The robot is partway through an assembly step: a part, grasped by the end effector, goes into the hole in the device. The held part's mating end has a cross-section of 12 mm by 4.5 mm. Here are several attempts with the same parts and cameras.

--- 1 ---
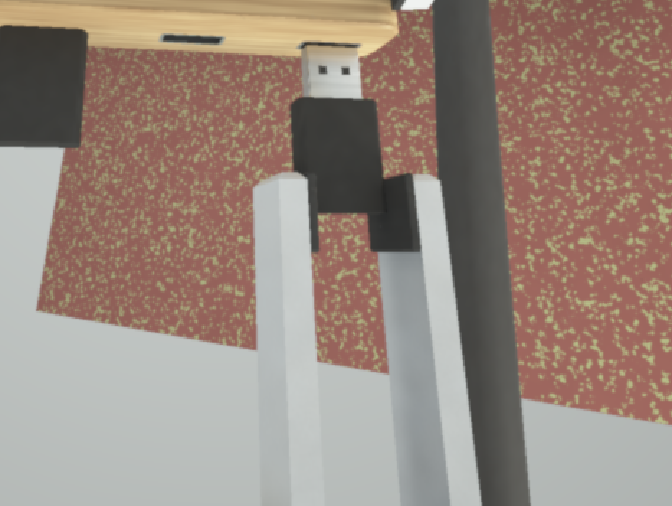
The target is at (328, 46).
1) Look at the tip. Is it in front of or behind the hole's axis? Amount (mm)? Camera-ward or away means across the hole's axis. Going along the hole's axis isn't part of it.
0.0 mm
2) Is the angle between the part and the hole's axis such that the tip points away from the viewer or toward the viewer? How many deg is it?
0°
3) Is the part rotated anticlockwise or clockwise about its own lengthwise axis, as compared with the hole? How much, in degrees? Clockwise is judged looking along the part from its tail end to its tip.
0°
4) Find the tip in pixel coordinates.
(328, 48)
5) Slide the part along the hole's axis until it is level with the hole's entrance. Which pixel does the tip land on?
(328, 46)
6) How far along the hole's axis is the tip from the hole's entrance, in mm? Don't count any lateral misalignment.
0.4 mm

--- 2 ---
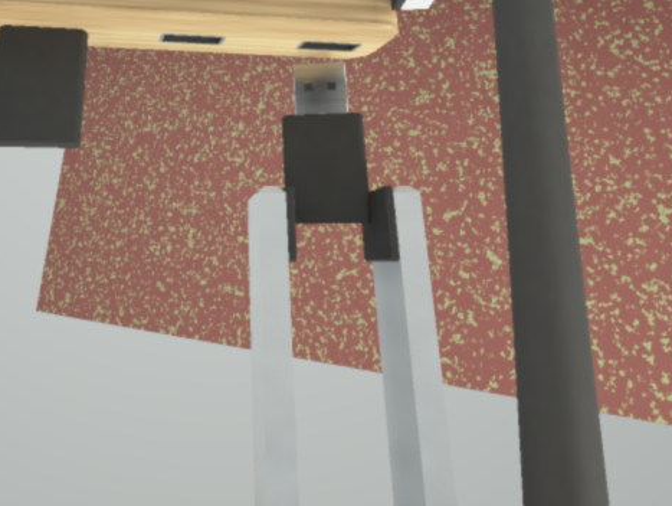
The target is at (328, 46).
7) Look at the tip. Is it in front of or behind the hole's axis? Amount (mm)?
Behind, 7.1 mm
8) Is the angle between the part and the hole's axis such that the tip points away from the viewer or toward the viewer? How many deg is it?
Toward, 2°
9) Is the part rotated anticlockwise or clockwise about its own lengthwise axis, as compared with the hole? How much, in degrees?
Anticlockwise, 20°
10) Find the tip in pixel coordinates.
(318, 64)
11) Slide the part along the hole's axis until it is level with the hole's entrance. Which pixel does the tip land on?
(318, 55)
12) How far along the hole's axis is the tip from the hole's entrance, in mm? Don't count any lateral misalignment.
2.1 mm

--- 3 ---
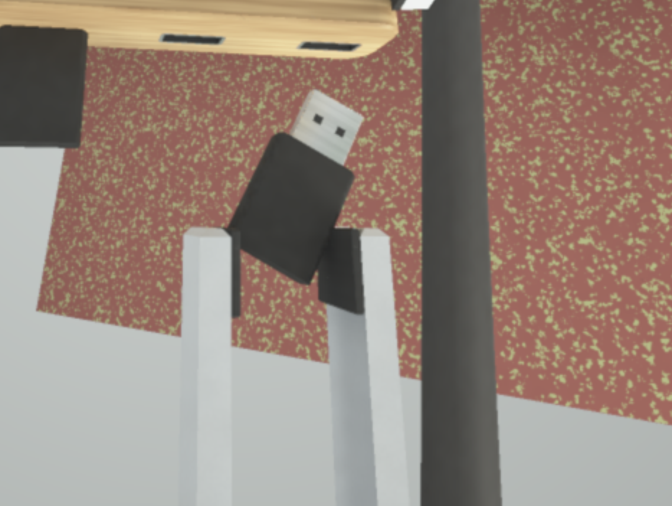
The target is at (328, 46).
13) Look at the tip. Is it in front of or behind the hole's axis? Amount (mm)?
In front, 2.1 mm
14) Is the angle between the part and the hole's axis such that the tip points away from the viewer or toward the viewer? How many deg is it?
Away, 11°
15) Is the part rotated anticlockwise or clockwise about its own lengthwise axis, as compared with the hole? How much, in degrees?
0°
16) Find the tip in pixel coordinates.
(335, 104)
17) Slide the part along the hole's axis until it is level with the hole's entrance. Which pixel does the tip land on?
(331, 43)
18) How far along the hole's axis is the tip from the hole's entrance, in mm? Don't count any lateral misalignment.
13.6 mm

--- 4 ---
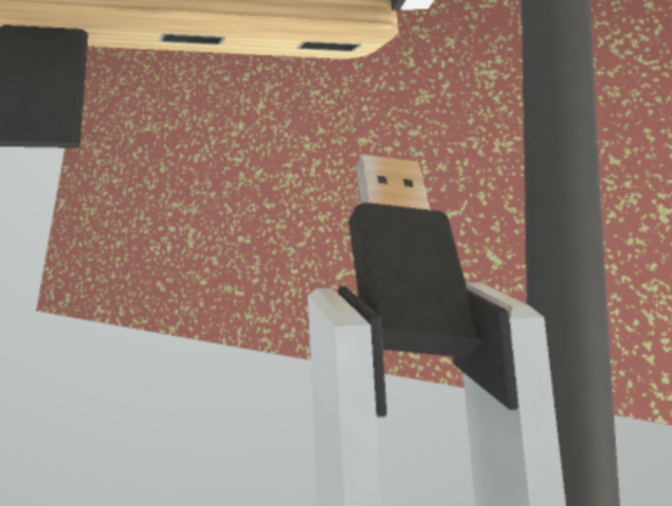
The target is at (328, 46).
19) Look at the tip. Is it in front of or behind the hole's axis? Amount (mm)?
In front, 1.5 mm
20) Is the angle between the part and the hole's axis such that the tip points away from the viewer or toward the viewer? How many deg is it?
Away, 29°
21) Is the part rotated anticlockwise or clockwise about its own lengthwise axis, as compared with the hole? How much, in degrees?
Anticlockwise, 2°
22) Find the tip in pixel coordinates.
(386, 163)
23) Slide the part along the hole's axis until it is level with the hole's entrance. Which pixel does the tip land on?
(374, 41)
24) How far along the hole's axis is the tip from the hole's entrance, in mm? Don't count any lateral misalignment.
26.2 mm

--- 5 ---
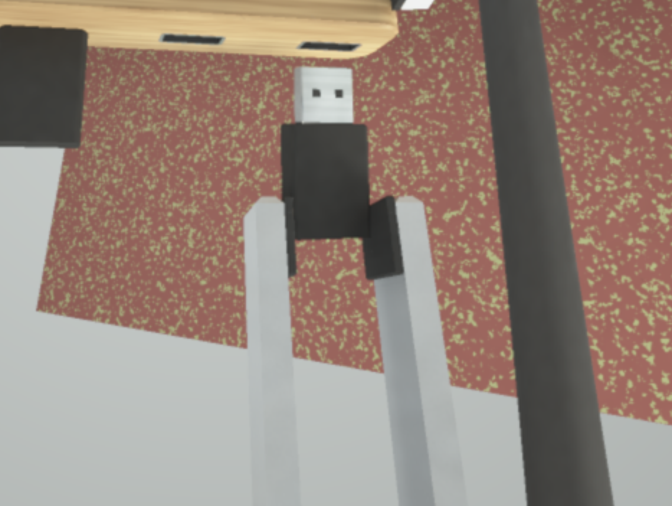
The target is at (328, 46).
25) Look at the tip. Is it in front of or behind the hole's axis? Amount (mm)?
In front, 1.7 mm
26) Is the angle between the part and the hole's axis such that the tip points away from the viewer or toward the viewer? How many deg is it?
Toward, 10°
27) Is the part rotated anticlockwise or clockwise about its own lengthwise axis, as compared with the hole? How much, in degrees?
Clockwise, 4°
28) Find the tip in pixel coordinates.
(322, 67)
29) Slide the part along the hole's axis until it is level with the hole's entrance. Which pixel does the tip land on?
(321, 44)
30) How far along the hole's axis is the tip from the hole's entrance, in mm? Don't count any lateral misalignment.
5.3 mm

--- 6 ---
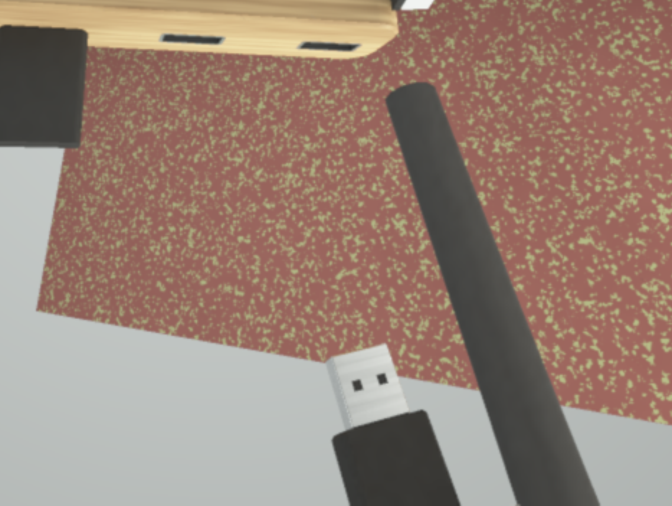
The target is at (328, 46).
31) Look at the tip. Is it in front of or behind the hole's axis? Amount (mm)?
Behind, 5.6 mm
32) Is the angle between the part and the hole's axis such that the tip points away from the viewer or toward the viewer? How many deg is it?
Away, 14°
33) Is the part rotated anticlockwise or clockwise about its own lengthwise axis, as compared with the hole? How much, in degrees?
Clockwise, 1°
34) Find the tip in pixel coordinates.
(355, 352)
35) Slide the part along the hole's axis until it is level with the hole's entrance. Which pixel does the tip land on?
(333, 53)
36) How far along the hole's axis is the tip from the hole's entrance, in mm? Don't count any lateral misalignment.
61.2 mm

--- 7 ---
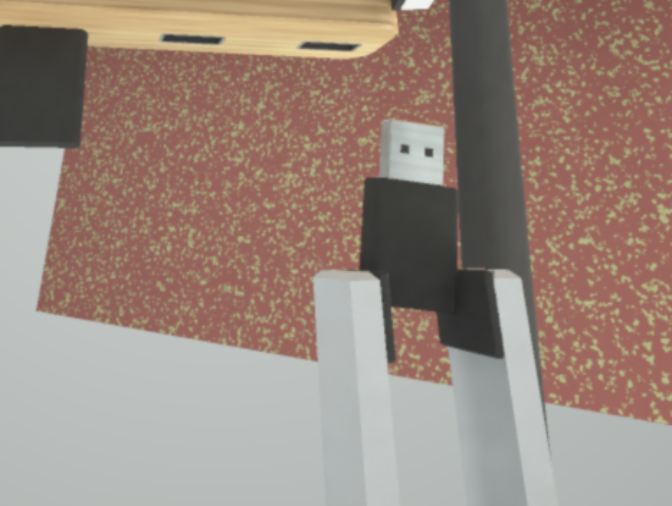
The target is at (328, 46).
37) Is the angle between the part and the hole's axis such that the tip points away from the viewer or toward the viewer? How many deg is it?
Toward, 3°
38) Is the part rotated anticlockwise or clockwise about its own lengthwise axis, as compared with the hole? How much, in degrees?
0°
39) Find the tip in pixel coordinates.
(412, 123)
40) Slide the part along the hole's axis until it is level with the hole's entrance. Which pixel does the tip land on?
(403, 41)
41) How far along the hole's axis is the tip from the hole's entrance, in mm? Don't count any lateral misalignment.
18.0 mm
